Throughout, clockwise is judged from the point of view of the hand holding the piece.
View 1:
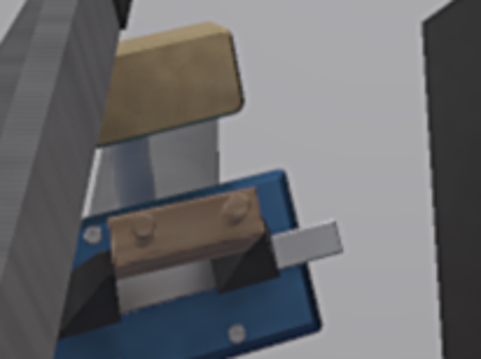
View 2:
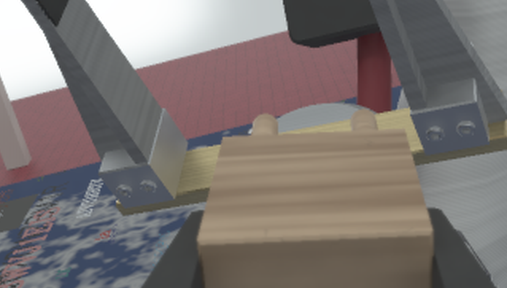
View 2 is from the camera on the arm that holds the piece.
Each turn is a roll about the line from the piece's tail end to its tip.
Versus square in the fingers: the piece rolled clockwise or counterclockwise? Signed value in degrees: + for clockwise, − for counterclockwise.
-2
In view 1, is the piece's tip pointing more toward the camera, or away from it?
Toward
